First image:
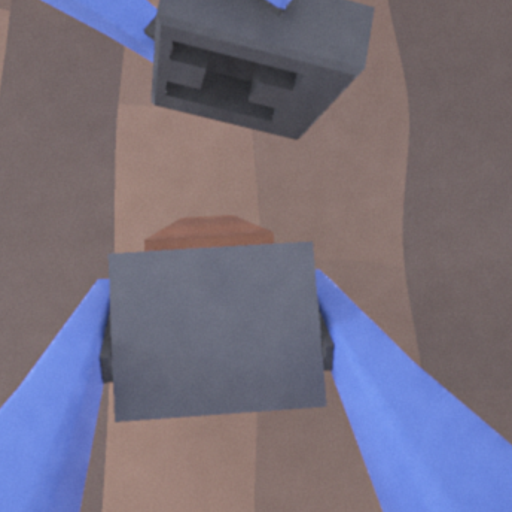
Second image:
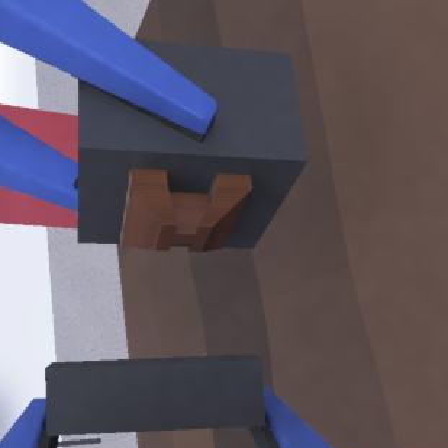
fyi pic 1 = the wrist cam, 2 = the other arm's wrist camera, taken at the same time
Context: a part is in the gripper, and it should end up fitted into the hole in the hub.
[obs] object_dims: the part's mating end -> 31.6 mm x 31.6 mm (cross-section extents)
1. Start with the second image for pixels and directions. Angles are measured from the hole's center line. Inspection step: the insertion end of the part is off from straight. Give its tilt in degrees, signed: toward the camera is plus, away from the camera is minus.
15°

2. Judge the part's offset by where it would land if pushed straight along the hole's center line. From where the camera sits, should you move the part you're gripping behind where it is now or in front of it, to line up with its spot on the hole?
In front

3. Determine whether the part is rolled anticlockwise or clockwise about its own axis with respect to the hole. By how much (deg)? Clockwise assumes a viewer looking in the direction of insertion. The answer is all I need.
6° anticlockwise

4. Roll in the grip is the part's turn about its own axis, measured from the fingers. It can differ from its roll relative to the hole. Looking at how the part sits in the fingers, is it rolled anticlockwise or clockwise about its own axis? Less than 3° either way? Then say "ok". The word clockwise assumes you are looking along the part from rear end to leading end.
ok

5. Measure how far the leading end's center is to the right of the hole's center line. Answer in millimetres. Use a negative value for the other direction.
12

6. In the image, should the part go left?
Yes
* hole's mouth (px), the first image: (228, 86)
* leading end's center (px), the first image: (206, 220)
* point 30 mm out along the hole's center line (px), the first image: (205, 195)
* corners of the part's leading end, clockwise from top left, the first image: (180, 217), (233, 214), (230, 222), (182, 225)
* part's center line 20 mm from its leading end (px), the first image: (211, 293)
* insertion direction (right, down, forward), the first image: [0.19, -0.97, 0.17]
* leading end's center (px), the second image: (182, 239)
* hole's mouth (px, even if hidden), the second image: (144, 361)
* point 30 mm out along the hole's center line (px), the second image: (139, 251)
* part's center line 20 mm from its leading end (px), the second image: (178, 178)
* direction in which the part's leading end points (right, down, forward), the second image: [0.05, 0.95, -0.32]
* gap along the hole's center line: 34 mm
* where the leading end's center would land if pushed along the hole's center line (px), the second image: (188, 360)
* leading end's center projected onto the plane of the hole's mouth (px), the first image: (229, 105)

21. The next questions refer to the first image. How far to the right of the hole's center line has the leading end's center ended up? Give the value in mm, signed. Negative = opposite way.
2
